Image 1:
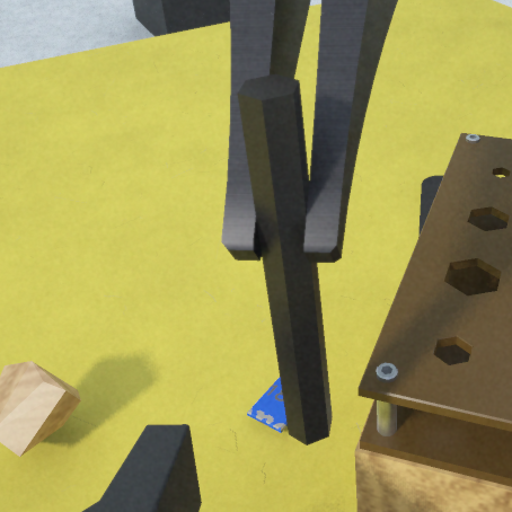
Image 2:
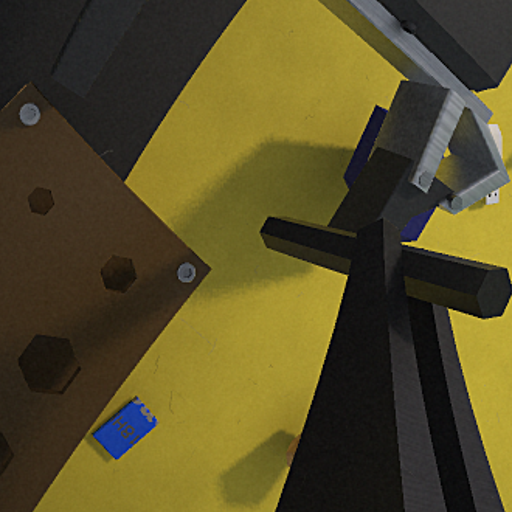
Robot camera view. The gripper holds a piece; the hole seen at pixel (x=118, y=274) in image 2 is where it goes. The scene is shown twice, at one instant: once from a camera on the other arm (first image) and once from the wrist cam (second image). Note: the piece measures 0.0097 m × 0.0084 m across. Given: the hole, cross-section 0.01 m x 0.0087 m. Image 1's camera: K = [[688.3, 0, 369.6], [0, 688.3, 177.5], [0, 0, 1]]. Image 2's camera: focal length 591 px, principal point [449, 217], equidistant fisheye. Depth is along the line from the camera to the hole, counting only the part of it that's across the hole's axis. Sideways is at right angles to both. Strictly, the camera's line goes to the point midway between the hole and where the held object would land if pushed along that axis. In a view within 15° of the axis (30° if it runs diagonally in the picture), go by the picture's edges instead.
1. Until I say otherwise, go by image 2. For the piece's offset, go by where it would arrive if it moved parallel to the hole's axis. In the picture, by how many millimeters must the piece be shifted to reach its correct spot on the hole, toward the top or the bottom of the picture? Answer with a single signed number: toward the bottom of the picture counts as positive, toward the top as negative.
+27 mm
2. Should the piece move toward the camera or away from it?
toward
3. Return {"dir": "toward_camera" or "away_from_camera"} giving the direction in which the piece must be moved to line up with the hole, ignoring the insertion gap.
{"dir": "toward_camera"}
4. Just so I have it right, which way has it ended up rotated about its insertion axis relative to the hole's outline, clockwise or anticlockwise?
Anticlockwise
